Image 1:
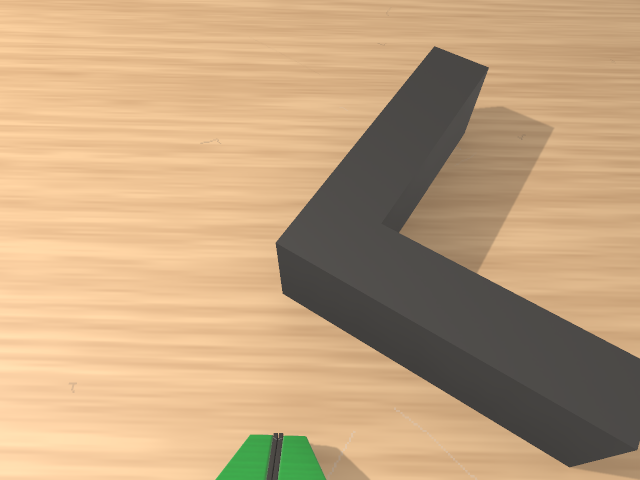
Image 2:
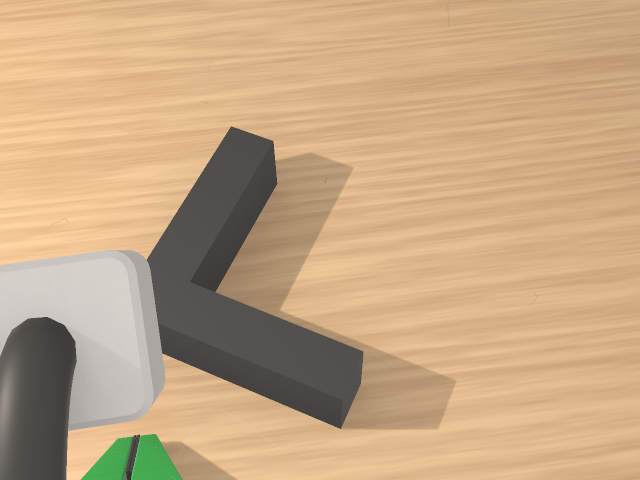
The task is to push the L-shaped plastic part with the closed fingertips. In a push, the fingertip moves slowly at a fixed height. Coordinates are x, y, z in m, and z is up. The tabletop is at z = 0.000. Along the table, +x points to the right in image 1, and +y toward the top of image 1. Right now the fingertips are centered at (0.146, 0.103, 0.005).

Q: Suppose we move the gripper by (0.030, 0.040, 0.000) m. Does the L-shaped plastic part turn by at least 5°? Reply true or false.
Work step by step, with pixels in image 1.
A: The push goes from (278, 445) to (384, 299).
In image 1, it goes mostly up.
The center of mass is at (421, 241). Projected to the push's height, it's at (415, 258).
The push's line passes through the center of mass.
Pushing up, through the center of mass, slides it with almost no turn.
Answer: false

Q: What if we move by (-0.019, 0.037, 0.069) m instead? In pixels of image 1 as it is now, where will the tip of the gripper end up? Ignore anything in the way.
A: (148, 147)

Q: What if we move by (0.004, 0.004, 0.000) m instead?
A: (294, 430)

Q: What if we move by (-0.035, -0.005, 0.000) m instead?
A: (136, 467)
